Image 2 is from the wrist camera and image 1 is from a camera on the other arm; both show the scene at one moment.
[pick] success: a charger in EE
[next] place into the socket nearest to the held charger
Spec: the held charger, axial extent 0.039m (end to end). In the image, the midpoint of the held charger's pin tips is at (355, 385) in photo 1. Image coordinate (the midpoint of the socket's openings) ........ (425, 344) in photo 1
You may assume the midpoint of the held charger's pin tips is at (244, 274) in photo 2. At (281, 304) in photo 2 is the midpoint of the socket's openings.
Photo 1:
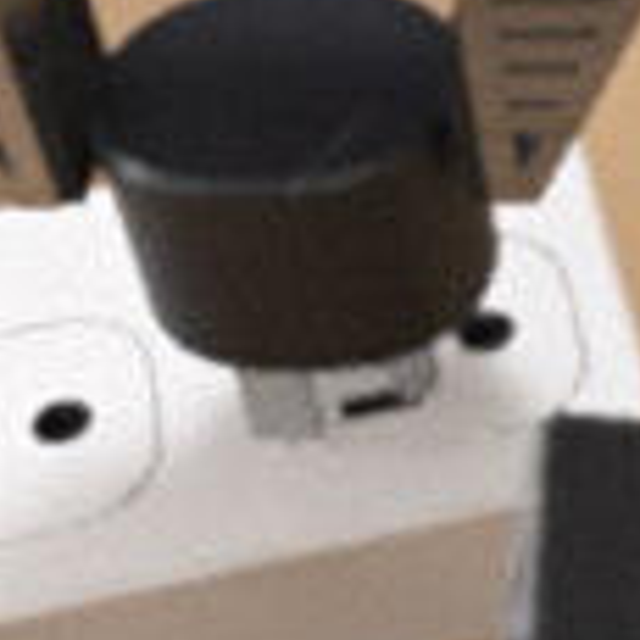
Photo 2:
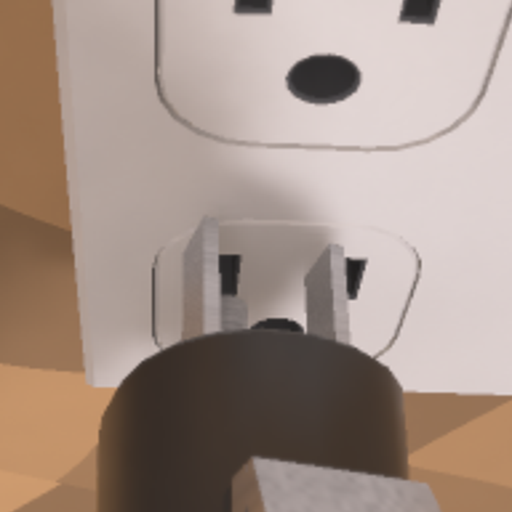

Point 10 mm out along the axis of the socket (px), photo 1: (409, 271)

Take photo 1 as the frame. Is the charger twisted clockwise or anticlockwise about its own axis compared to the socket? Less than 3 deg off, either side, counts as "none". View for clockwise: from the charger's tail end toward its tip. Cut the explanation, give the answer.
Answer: Clockwise

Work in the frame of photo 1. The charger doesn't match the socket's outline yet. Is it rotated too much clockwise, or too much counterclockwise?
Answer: It's rotated too much clockwise.

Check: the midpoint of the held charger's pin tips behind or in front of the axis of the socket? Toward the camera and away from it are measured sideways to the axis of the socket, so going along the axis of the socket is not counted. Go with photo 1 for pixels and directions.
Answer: In front
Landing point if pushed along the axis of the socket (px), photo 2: (244, 265)
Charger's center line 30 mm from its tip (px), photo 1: (296, 156)
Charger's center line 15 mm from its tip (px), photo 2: (247, 404)
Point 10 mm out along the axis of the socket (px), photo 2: (285, 385)
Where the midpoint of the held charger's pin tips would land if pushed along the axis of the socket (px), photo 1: (357, 393)

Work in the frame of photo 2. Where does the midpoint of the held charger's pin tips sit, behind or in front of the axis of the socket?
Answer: In front

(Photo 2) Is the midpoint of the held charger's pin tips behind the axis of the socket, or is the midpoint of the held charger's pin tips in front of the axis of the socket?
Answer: In front
